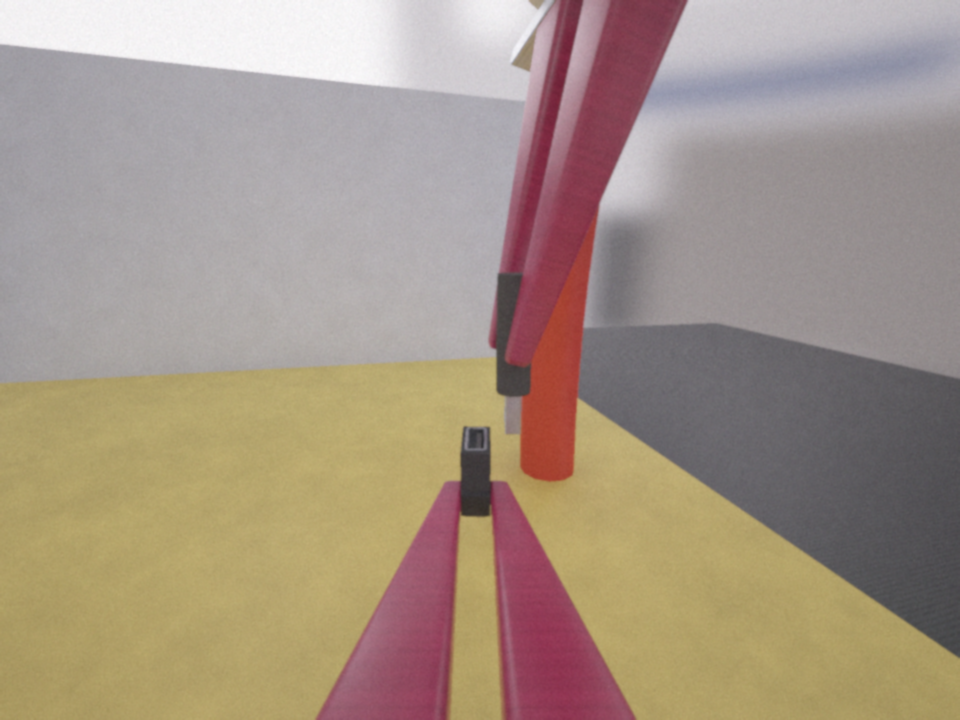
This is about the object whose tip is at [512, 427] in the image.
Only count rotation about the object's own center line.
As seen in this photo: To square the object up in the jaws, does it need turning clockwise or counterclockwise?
Counterclockwise

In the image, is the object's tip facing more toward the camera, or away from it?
Away

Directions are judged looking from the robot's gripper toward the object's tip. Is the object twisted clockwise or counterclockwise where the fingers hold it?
Clockwise
